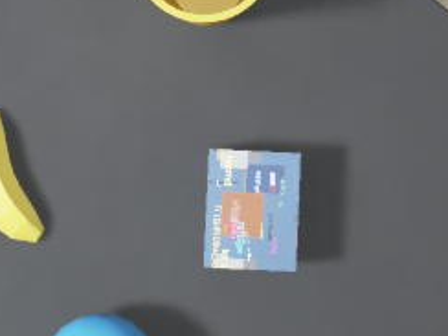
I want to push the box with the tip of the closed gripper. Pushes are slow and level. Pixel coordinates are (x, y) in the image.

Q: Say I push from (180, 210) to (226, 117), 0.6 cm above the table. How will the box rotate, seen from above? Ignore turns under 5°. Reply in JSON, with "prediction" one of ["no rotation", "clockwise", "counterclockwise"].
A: {"prediction": "clockwise"}
